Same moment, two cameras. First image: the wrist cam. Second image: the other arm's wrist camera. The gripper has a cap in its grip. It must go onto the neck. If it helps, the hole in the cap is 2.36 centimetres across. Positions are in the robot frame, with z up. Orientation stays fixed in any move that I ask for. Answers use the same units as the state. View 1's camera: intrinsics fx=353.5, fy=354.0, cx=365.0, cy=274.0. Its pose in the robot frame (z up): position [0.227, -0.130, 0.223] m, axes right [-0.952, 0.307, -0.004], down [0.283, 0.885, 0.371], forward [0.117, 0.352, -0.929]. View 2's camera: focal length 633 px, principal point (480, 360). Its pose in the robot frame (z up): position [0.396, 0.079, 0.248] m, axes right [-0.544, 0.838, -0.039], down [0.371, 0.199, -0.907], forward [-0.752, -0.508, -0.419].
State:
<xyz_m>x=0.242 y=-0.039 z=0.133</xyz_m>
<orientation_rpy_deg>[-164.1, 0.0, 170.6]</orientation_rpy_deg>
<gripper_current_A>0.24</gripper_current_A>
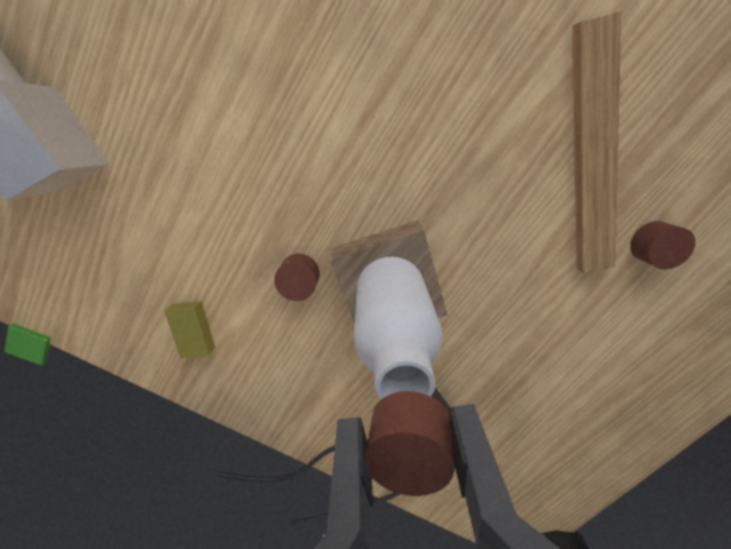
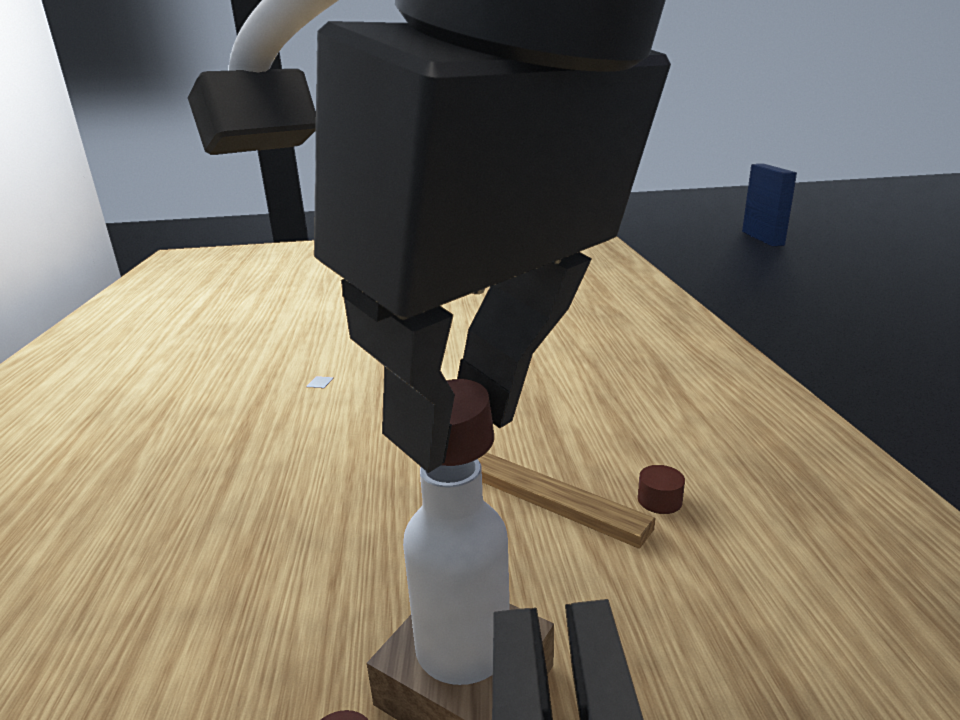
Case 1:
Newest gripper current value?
0.24 A
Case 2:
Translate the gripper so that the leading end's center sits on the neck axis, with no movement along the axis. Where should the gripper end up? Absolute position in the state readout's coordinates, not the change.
x=0.241 y=-0.043 z=0.133
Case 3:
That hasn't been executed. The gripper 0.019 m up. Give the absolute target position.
x=0.242 y=-0.039 z=0.152
